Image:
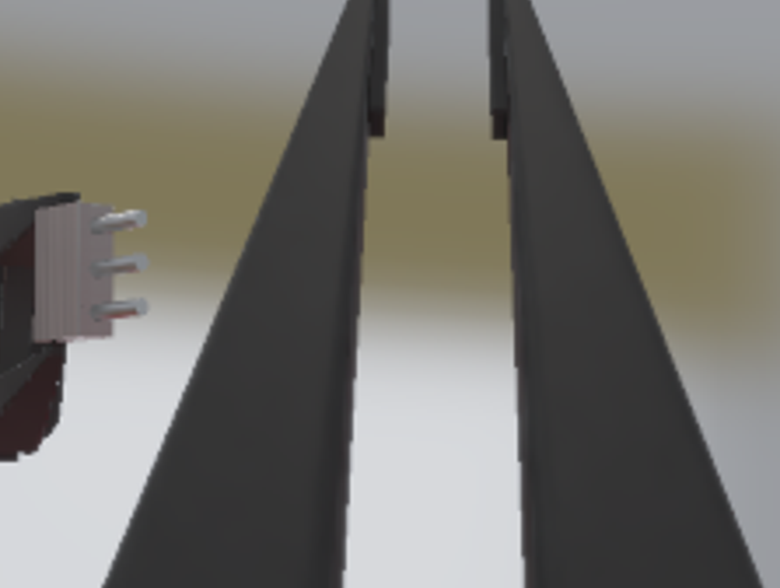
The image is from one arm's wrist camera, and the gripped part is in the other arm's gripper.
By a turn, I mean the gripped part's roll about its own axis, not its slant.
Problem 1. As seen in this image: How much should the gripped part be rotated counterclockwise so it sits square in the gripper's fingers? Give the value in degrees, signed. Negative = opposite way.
-7
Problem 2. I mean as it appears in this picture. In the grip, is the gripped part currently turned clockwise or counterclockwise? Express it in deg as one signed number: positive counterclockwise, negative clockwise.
7
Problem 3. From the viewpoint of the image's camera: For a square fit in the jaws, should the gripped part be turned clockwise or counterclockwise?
Clockwise
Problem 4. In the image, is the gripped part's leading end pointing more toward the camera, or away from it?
Toward
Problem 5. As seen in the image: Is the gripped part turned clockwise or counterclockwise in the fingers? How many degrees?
Counterclockwise, 7 degrees
